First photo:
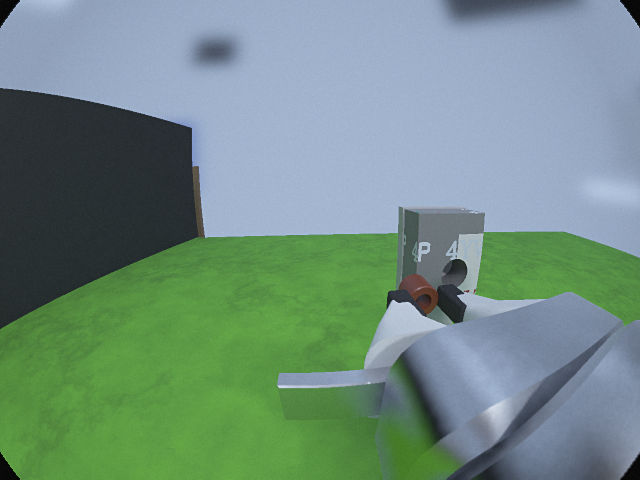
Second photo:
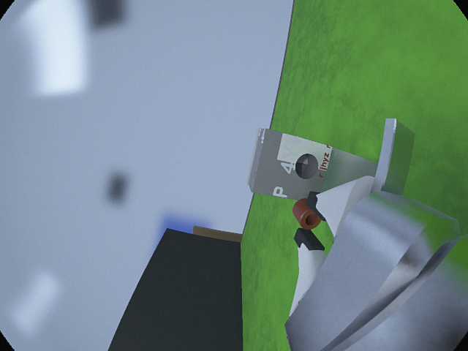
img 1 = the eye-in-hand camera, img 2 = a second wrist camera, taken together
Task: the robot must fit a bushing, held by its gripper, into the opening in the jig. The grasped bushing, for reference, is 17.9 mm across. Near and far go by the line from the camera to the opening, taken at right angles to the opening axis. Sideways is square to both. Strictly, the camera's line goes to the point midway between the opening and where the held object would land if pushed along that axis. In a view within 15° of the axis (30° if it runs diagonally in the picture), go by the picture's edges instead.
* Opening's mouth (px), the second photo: (307, 166)
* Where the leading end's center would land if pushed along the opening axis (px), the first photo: (409, 284)
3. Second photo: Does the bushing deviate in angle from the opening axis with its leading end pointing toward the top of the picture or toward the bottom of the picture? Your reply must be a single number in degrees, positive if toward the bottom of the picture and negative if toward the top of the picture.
-2
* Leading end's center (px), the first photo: (412, 288)
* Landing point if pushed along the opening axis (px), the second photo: (299, 205)
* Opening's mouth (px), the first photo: (454, 274)
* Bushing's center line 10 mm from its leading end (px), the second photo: (307, 214)
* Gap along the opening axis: 6.7 mm
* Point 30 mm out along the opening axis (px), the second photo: (325, 175)
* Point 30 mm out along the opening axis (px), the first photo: (480, 292)
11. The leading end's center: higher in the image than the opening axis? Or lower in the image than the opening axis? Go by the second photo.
Lower
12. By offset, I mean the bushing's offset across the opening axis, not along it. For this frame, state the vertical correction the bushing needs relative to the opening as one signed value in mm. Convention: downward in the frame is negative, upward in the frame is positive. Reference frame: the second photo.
+32.7 mm
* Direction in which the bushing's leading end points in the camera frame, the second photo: [0.00, -0.27, 0.96]
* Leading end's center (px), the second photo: (302, 208)
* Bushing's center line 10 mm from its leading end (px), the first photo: (418, 295)
